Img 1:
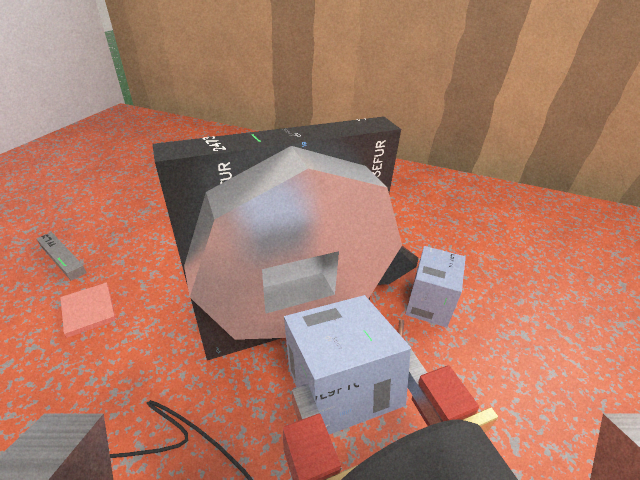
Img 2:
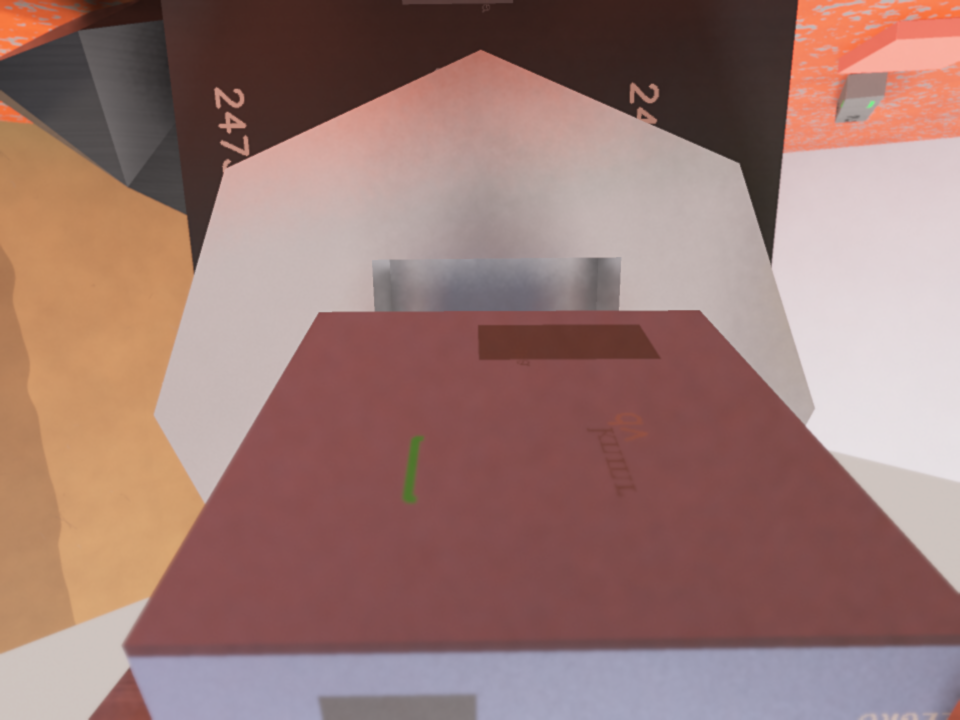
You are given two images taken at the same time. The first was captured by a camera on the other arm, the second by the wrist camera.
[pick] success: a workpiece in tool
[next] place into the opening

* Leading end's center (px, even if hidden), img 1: (326, 332)
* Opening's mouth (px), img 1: (301, 283)
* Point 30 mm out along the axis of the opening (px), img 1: (315, 312)
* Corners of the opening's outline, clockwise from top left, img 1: (261, 269), (339, 251), (334, 294), (265, 313)
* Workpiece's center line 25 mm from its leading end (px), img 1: (341, 357)
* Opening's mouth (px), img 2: (496, 357)
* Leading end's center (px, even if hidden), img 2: (506, 435)
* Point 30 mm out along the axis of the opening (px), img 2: (501, 390)
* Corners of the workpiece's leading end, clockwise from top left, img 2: (323, 313), (694, 311), (654, 533), (352, 536)
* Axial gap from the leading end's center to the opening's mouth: 50 mm
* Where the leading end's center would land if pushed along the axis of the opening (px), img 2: (497, 364)
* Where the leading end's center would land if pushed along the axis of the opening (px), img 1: (301, 281)

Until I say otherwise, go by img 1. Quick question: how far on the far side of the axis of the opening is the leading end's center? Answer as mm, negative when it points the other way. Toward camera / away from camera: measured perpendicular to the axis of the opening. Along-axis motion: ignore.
-2

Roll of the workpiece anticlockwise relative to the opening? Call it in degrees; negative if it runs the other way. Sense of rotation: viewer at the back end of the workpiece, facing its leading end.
-1

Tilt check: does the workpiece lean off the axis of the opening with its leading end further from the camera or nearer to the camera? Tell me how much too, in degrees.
14° further

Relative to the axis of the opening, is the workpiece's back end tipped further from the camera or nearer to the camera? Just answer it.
Nearer
